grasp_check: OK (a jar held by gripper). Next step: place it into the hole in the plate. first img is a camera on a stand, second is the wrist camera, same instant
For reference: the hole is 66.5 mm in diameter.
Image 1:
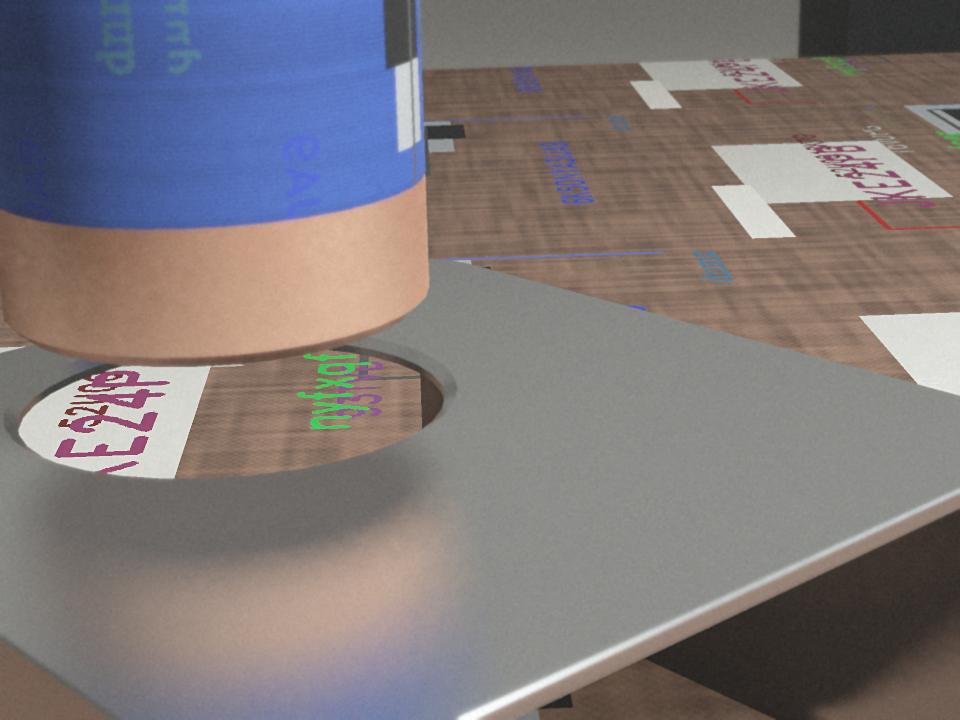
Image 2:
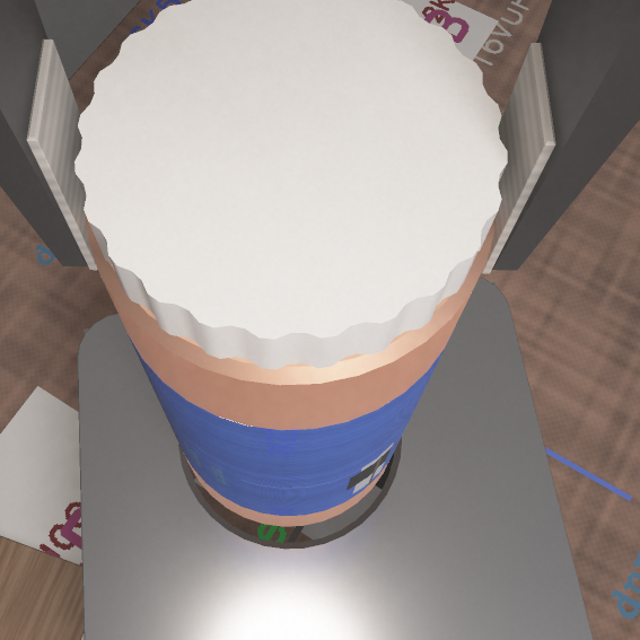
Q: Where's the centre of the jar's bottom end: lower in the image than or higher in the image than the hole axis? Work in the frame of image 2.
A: higher

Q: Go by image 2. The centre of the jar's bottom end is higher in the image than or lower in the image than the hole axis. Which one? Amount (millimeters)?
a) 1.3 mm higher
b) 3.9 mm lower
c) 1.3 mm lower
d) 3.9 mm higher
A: a

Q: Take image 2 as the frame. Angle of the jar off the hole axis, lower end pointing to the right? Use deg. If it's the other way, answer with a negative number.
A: 0

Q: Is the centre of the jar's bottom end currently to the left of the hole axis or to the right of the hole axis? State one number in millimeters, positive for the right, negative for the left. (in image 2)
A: -0.6

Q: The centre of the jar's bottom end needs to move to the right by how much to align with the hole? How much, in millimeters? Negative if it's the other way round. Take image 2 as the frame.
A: +0.6
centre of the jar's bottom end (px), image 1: (219, 305)
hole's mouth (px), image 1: (233, 395)
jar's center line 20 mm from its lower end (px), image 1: (210, 178)
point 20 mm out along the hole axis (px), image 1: (224, 272)
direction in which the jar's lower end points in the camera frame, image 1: [0.03, 0.95, 0.31]
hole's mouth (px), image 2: (290, 433)
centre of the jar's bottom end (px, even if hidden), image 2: (288, 416)
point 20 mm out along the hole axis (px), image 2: (290, 415)
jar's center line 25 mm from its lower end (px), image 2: (288, 391)
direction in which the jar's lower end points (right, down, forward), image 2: [0.00, 0.41, 0.91]
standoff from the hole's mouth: 14.5 mm
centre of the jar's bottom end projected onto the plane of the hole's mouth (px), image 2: (288, 429)
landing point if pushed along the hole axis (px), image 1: (226, 393)

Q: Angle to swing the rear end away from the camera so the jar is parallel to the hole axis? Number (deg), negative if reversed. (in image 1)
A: 0

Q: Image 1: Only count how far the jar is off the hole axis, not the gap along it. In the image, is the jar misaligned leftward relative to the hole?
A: Yes
